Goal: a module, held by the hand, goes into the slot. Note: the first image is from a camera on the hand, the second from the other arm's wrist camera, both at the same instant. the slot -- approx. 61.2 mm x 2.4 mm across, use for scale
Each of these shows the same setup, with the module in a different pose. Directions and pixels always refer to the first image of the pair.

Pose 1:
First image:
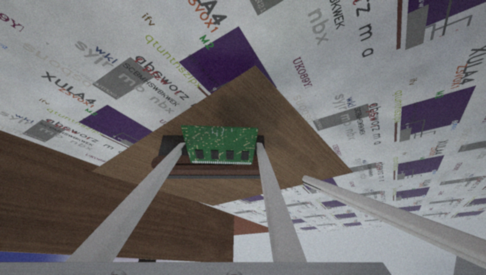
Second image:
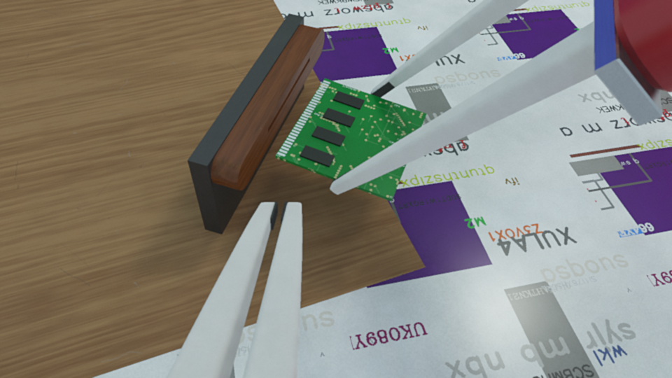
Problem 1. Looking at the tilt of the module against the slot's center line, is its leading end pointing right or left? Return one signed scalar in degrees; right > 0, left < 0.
-4.5
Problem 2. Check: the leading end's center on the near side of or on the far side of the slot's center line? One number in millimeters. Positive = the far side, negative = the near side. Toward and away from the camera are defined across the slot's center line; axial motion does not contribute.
-11
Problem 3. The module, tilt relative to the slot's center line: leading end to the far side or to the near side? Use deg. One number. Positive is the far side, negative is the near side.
-3.0
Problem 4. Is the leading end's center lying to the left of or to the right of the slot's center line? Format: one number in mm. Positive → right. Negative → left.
17
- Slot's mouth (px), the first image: (204, 164)
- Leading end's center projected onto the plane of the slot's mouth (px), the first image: (222, 168)

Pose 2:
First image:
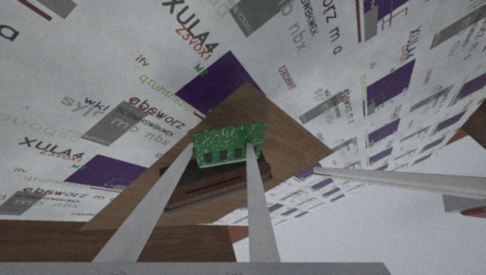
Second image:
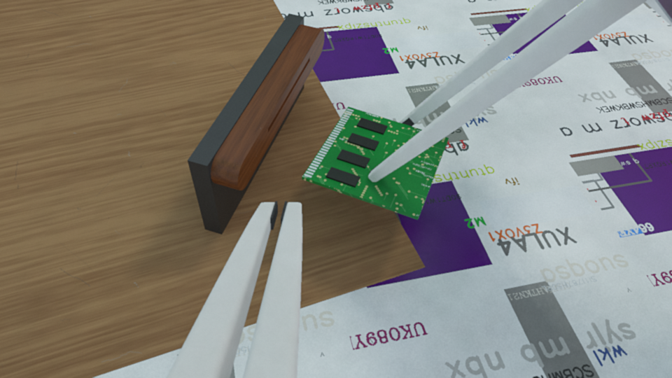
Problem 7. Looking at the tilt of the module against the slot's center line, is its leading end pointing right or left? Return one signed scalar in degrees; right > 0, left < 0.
-4.4
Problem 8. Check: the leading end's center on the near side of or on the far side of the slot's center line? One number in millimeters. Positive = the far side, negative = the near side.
8
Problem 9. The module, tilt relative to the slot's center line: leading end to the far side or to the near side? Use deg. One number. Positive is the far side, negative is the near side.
-0.8
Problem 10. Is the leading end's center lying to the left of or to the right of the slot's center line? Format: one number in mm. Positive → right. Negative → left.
20
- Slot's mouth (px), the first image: (213, 184)
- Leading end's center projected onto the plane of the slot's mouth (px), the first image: (230, 173)

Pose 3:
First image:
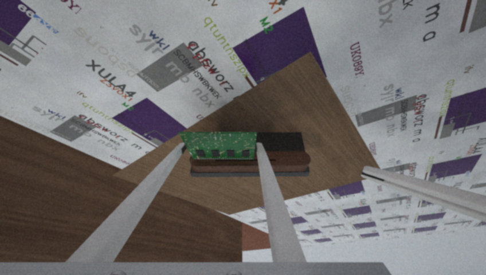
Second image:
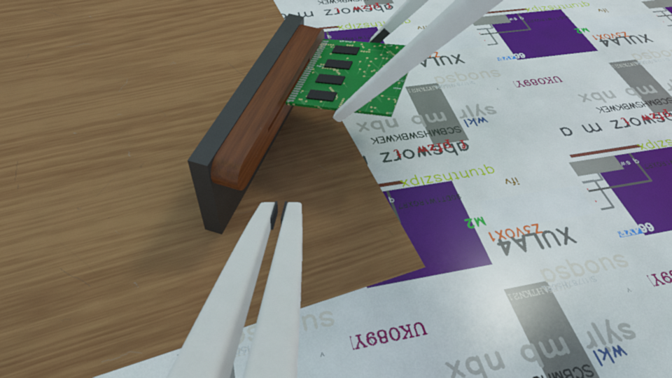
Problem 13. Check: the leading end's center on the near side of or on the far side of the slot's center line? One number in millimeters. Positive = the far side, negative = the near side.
3
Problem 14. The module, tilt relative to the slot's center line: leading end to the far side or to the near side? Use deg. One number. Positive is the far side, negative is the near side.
9.8
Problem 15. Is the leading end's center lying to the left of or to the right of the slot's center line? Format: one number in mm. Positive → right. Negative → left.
-22
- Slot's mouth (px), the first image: (245, 160)
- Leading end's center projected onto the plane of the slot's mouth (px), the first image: (223, 158)

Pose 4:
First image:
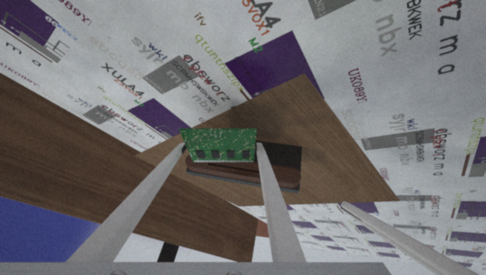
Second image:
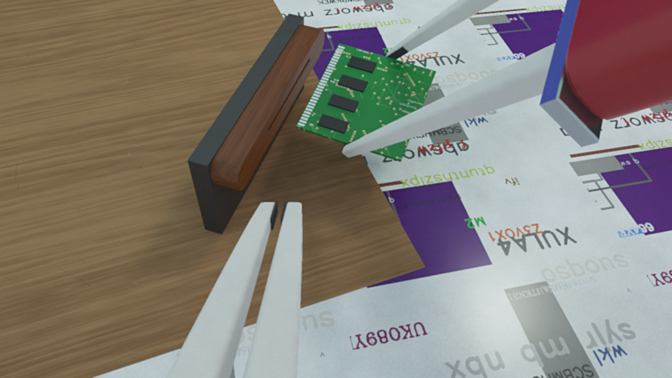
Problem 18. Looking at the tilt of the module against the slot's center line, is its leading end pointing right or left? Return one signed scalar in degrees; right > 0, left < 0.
-3.7
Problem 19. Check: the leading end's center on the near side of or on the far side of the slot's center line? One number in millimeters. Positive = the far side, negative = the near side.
5
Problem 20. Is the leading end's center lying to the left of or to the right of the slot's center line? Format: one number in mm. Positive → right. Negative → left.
-10
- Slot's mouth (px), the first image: (236, 168)
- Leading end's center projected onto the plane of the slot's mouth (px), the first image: (225, 166)

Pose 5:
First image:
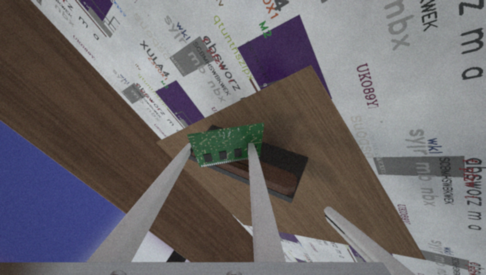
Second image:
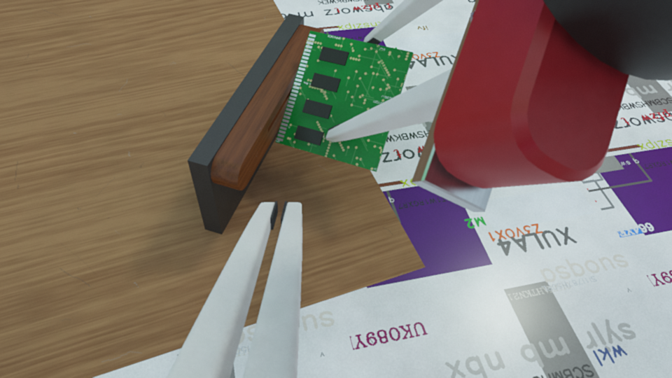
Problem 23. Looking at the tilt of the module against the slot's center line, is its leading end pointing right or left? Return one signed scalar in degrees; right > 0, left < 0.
-2.0
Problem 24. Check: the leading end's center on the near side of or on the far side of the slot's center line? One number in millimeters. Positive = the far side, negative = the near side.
-3
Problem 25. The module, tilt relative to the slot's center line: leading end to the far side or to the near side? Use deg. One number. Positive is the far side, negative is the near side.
9.5
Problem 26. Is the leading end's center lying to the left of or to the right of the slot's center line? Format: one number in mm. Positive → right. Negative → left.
-3
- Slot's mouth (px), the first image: (232, 159)
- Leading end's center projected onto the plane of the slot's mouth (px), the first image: (230, 162)
